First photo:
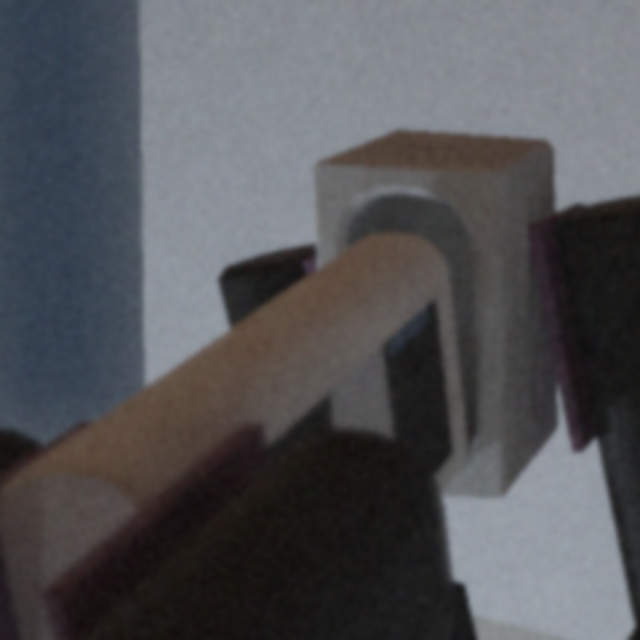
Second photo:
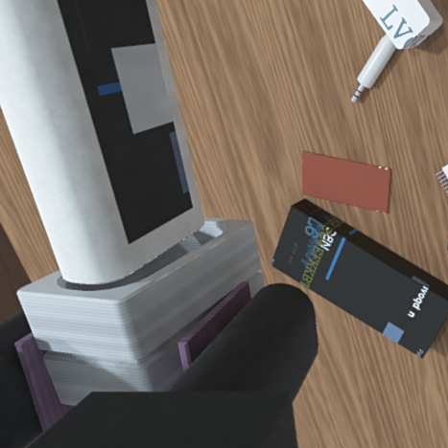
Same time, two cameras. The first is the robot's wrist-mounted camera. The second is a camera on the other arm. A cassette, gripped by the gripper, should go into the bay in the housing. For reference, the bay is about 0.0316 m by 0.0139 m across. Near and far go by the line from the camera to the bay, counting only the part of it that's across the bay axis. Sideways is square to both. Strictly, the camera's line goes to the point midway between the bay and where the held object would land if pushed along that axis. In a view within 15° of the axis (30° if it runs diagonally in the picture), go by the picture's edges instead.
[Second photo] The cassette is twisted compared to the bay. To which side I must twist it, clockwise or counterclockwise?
Clockwise

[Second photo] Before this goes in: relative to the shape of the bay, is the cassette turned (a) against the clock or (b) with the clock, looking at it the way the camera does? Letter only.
a

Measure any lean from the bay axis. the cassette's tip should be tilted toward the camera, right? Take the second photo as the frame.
yes

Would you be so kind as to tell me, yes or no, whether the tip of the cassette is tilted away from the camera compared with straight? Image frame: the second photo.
Yes

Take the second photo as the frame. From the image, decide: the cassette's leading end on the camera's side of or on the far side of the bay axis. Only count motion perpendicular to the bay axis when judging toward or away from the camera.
camera's side

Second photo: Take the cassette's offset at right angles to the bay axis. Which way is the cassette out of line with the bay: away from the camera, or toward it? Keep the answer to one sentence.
It is out of line toward the camera.
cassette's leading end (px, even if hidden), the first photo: (409,360)
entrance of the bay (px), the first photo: (410,336)
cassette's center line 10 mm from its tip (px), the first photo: (377,391)
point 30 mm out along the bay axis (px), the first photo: (290,429)
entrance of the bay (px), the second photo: (151,250)
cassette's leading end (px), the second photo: (142,248)
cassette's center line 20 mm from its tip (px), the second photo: (111,138)
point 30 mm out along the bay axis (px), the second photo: (104,81)
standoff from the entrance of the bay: 1 mm
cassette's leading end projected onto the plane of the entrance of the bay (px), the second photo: (144,255)
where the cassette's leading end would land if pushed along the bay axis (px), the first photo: (414,356)
